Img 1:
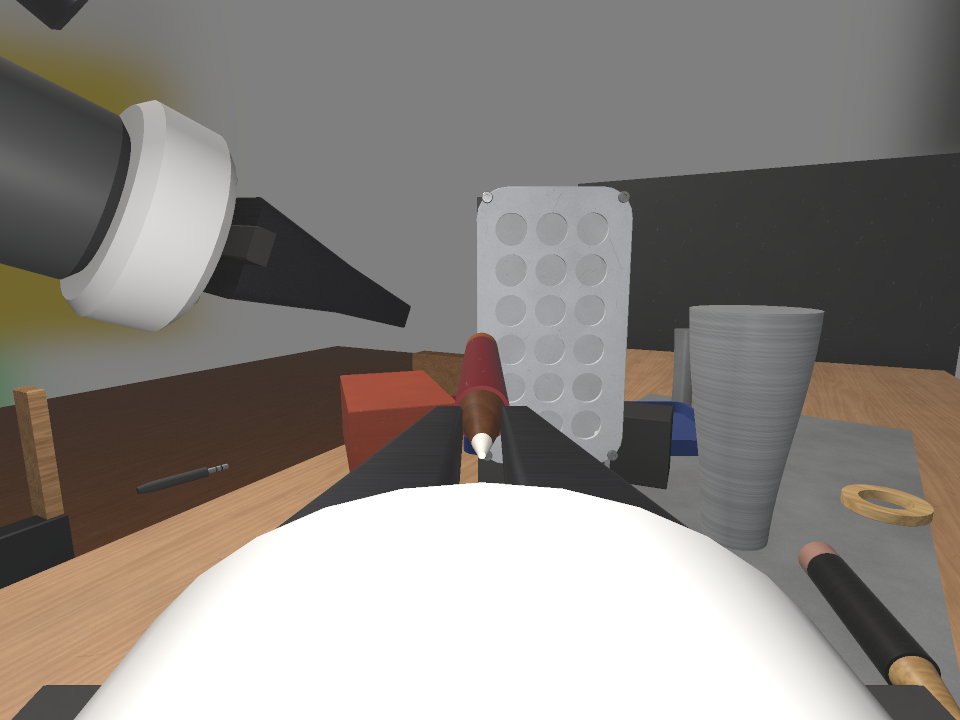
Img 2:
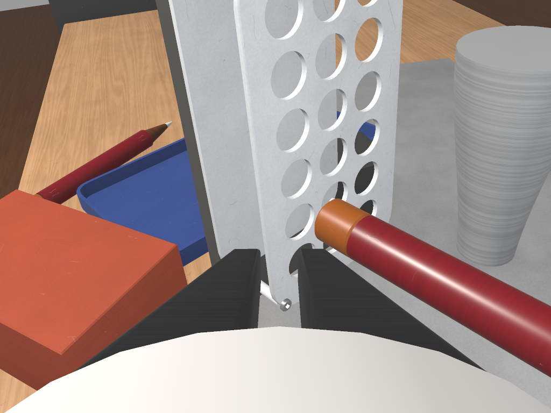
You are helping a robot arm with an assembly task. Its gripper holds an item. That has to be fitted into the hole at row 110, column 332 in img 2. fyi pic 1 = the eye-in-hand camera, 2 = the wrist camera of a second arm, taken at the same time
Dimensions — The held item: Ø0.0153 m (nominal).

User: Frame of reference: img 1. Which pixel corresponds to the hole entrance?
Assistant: (550, 310)

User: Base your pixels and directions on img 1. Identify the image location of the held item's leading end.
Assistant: (481, 348)

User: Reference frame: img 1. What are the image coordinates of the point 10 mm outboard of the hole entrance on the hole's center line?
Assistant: (552, 312)

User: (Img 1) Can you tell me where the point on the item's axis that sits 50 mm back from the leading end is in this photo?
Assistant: (481, 367)

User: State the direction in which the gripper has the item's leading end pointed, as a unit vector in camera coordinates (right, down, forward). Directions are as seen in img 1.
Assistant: [0.00, -0.17, 0.98]

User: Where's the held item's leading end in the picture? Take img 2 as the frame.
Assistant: (328, 218)

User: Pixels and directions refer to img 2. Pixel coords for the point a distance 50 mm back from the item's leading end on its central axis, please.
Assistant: (463, 293)

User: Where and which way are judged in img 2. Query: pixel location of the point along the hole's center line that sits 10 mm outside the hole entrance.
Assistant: (352, 117)

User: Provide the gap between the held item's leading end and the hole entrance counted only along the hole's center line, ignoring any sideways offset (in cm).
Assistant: 3.17 cm

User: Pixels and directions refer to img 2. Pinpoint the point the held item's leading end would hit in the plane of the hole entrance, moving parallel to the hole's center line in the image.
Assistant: (265, 183)

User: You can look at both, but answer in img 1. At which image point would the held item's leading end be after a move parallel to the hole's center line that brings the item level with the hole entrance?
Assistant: (481, 339)

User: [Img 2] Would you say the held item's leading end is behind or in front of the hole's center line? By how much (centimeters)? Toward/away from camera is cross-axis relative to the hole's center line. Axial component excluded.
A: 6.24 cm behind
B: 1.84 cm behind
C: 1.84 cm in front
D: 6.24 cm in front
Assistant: C

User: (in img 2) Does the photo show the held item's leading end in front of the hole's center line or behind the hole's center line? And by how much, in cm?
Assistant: in front, 1.84 cm

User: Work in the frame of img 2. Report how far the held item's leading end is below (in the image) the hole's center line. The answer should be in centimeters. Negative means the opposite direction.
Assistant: +3.57

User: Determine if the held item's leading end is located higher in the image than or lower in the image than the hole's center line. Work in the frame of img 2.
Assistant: lower
